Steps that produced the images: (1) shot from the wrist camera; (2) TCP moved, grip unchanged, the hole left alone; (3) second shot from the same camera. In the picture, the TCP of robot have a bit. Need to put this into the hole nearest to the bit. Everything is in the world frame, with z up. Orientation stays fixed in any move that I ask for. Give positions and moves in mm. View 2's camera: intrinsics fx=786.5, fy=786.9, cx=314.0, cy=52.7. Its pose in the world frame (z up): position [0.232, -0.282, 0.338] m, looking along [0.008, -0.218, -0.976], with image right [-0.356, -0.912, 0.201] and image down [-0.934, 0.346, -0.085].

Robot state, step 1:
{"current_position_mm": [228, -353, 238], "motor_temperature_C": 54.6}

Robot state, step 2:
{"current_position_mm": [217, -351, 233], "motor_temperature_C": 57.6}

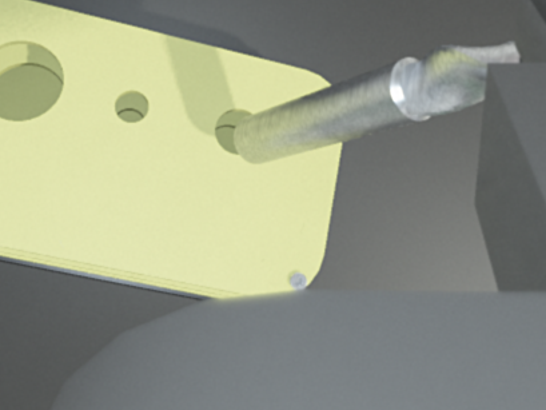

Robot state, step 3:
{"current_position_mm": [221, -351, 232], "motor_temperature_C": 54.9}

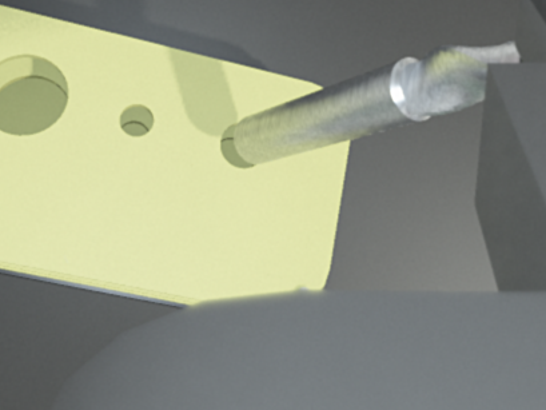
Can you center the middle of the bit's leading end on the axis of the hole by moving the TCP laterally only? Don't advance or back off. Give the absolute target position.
[223, -352, 232]
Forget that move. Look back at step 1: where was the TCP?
[228, -353, 238]
